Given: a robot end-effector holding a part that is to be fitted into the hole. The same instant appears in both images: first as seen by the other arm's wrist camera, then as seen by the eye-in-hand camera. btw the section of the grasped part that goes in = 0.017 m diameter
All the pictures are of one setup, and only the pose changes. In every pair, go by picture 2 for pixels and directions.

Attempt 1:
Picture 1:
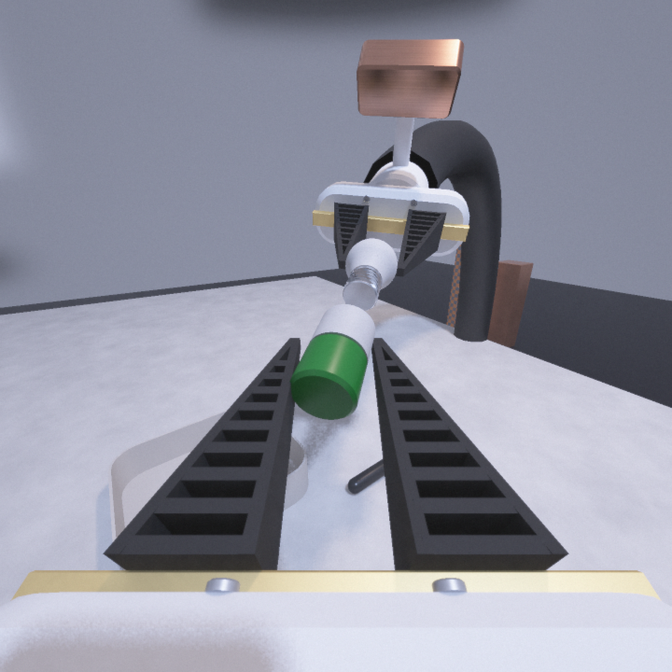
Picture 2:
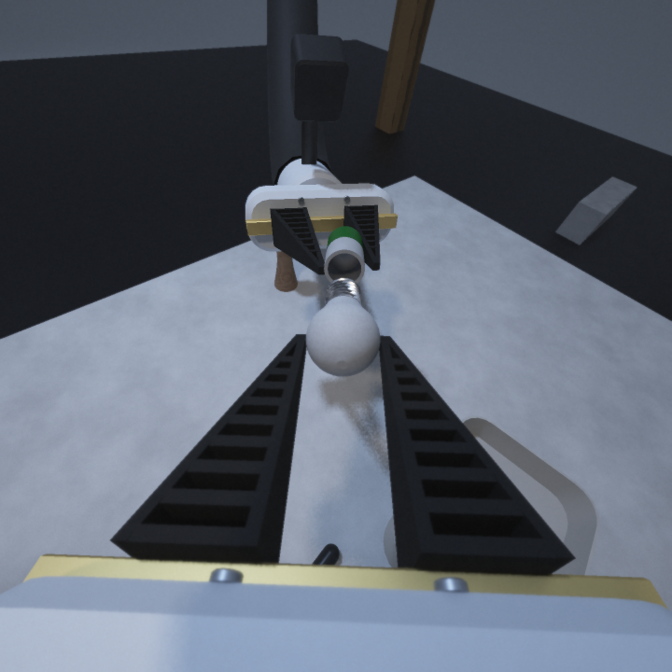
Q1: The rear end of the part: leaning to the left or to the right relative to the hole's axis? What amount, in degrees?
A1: 0°
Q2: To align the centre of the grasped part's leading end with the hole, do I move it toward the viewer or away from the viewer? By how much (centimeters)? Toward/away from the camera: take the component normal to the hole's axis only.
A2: 0.0 cm

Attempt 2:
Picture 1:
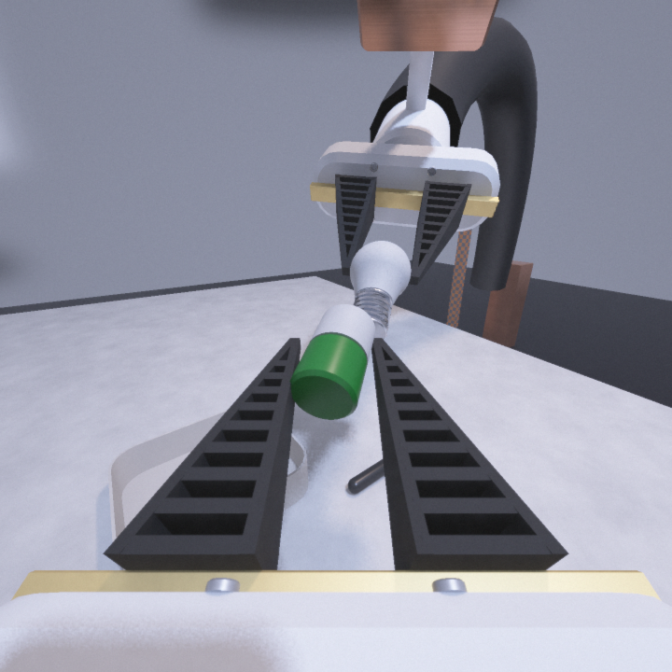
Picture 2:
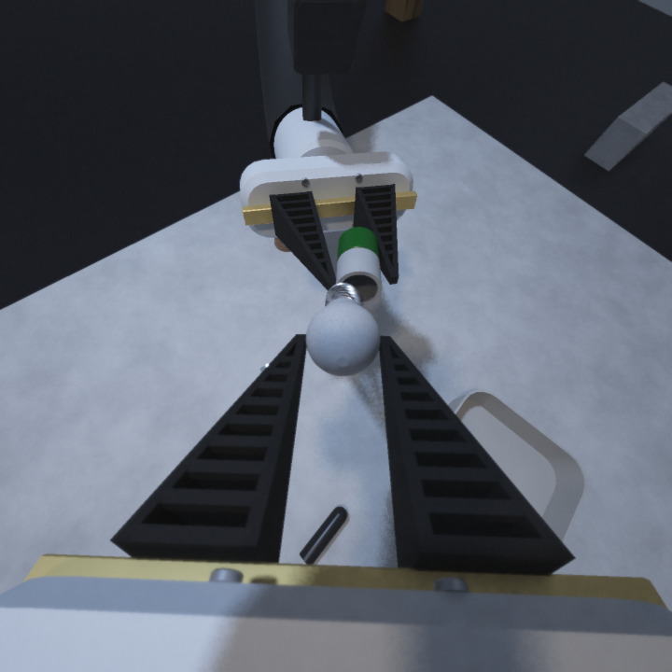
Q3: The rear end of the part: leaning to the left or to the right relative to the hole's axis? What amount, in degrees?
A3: 1° right
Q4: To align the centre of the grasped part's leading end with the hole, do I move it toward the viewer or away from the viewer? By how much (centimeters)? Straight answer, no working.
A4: 0.2 cm toward

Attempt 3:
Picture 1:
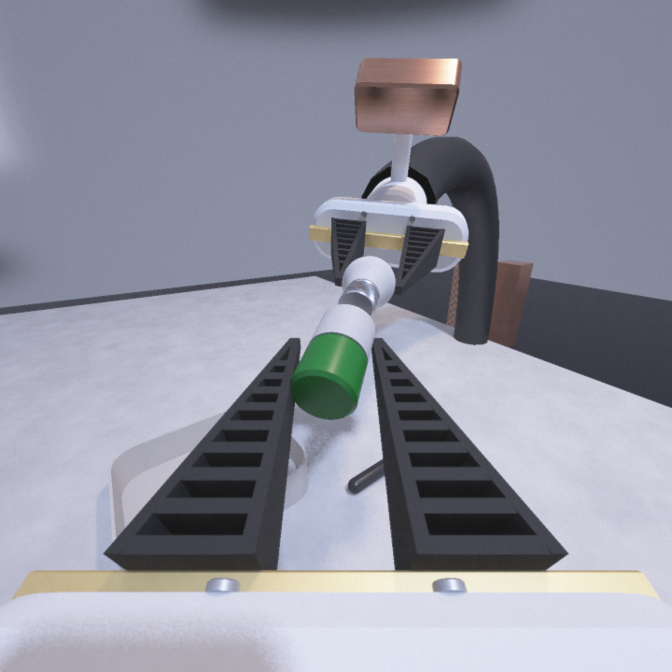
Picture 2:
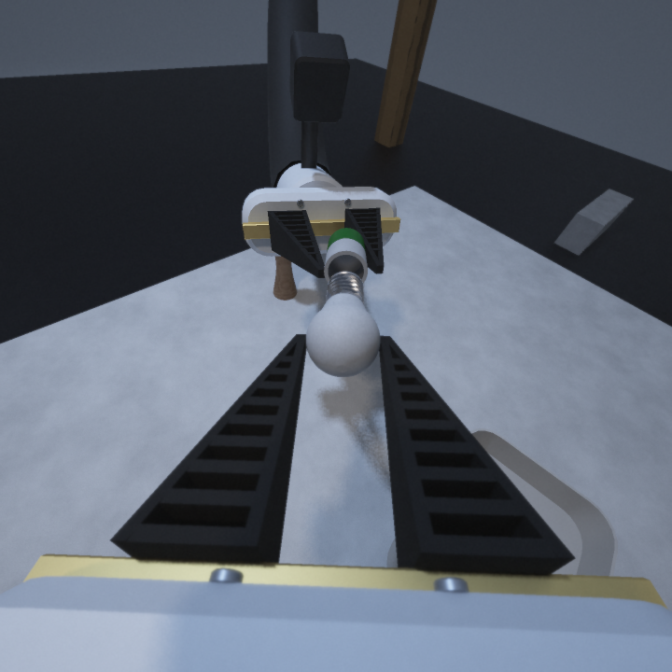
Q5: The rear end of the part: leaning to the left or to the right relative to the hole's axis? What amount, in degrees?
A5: 1° left
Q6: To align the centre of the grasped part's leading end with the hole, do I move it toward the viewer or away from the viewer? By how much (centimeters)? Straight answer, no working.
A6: 0.0 cm
